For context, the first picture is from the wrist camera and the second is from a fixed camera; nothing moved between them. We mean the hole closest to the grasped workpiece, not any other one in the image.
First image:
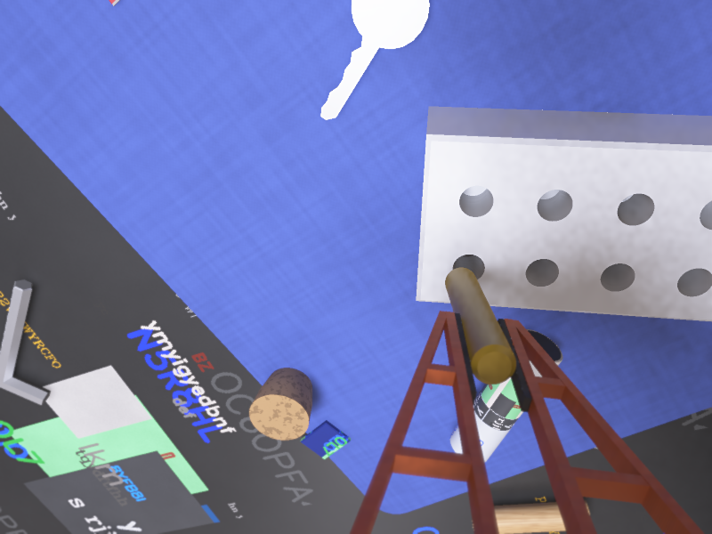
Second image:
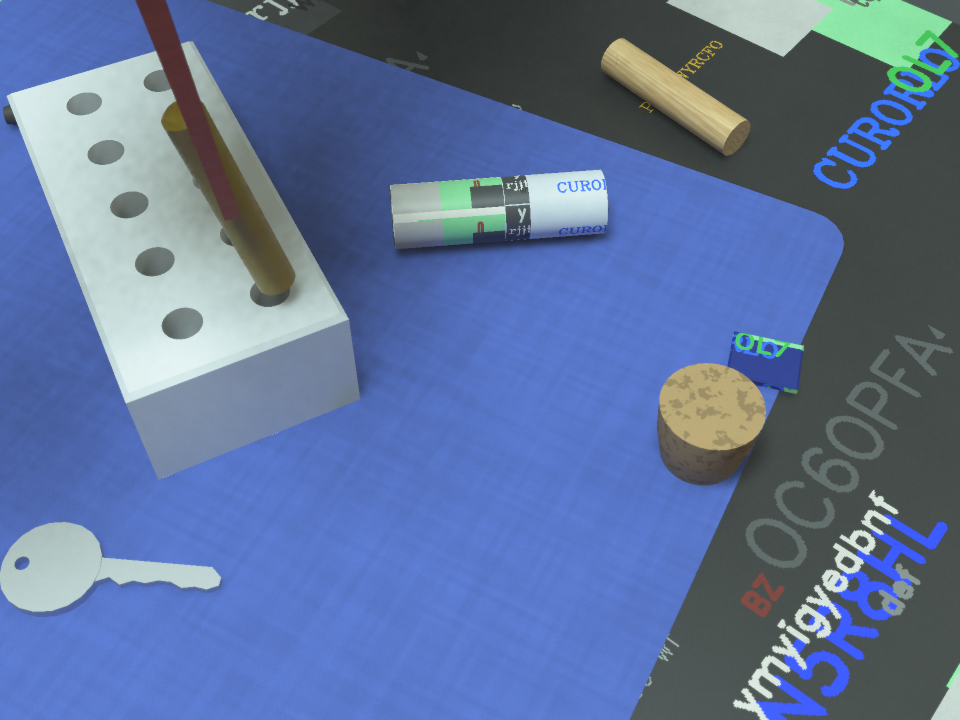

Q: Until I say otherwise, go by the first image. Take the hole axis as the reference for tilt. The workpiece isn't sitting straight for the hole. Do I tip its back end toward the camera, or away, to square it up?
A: Away
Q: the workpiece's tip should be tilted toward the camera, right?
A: yes
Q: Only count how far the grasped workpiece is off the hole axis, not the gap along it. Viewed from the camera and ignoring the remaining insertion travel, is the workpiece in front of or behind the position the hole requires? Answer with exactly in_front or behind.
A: behind
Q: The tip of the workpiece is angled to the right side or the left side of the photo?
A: It is angled to the left side.
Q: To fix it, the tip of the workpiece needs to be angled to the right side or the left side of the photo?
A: It needs to be angled to the right side.
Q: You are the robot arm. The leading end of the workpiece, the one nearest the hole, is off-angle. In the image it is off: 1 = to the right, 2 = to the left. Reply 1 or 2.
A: 2
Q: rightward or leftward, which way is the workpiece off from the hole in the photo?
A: leftward
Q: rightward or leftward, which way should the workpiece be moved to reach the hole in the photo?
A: rightward
